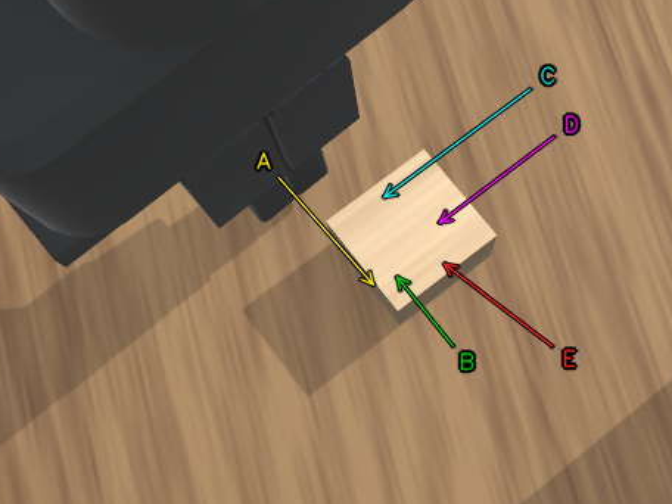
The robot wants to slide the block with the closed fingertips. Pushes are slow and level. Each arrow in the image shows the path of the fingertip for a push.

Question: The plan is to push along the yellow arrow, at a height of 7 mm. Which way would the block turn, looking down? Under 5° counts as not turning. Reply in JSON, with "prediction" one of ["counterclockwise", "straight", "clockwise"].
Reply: {"prediction": "counterclockwise"}
